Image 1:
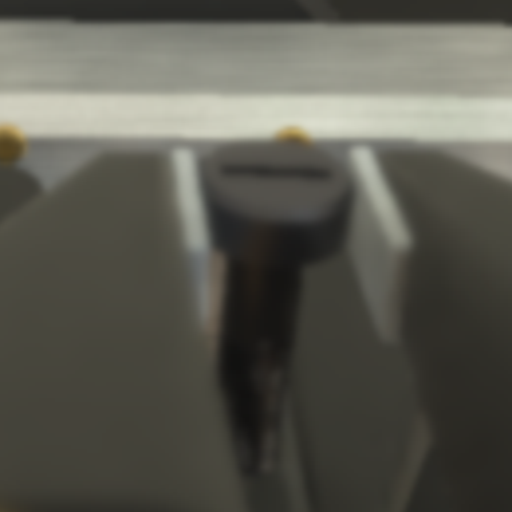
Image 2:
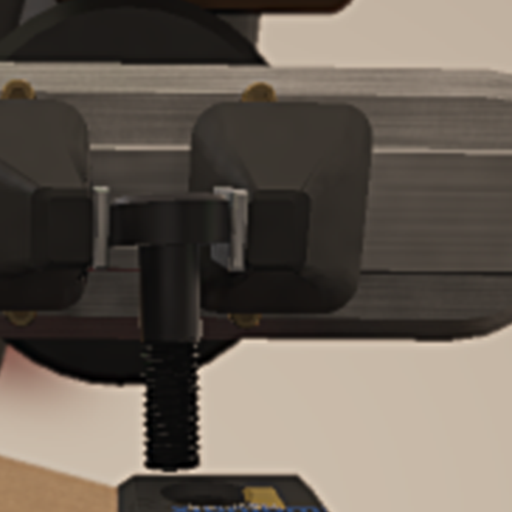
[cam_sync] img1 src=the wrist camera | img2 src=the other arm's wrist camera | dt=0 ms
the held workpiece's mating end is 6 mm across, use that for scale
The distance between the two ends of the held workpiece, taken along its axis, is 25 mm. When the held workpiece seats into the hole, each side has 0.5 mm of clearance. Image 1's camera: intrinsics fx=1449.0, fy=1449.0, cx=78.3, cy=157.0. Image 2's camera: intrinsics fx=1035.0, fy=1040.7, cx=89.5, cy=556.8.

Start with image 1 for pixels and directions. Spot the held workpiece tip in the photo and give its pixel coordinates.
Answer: (241, 453)
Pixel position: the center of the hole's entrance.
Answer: (196, 468)
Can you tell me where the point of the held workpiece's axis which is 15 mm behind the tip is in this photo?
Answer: (261, 294)
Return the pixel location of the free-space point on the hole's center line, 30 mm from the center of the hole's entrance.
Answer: (212, 123)
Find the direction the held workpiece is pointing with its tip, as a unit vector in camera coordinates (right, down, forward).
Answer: [-0.04, 0.88, 0.48]
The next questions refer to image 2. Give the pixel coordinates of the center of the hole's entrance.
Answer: (206, 493)
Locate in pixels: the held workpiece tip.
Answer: (172, 466)
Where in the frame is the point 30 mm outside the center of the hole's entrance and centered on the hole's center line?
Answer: (219, 169)
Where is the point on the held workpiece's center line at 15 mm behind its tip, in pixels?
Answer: (169, 311)
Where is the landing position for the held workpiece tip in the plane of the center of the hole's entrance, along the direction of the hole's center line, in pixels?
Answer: (171, 490)
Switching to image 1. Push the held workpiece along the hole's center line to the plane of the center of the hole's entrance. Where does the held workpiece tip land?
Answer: (240, 478)
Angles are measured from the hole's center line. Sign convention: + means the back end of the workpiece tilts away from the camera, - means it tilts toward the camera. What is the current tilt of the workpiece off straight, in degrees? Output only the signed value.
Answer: -4
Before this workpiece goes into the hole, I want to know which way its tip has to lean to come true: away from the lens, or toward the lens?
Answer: Toward the lens
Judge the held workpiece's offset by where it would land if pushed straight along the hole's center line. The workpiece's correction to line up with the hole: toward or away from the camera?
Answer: Away
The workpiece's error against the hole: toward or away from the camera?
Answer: Toward
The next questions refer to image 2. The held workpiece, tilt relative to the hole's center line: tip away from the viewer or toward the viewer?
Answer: Toward
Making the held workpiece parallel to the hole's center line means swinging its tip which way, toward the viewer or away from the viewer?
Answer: Away
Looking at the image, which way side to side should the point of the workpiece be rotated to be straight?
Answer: Left
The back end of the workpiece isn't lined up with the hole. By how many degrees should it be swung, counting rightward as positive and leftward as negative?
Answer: +2°
